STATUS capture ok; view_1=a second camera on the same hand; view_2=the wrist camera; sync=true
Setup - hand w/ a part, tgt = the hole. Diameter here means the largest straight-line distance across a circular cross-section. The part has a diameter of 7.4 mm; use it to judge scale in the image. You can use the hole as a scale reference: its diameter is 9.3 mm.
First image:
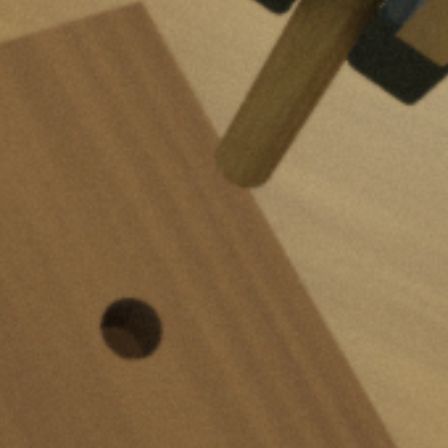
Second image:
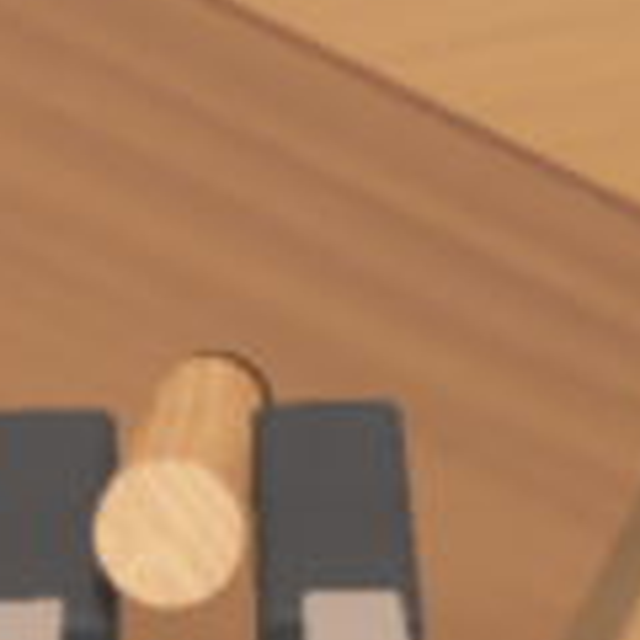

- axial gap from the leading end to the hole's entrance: 41.1 mm
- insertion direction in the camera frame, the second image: [0.00, -0.14, 0.99]
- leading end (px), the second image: (207, 412)
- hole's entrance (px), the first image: (131, 328)
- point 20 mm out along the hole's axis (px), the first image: (166, 275)
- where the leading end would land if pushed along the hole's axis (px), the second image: (210, 311)
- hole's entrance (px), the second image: (214, 408)
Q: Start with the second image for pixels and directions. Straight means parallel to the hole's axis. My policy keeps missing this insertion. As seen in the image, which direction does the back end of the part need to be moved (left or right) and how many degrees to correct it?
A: Right, 2 degrees
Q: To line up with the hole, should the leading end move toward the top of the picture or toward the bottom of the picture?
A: down
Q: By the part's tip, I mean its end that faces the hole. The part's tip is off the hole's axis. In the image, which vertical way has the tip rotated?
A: Down
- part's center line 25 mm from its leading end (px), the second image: (191, 464)
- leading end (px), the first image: (243, 161)
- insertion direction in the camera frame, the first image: [-0.23, 0.57, 0.79]
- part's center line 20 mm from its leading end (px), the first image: (301, 66)
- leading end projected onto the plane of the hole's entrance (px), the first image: (160, 288)
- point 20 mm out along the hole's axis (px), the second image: (213, 461)
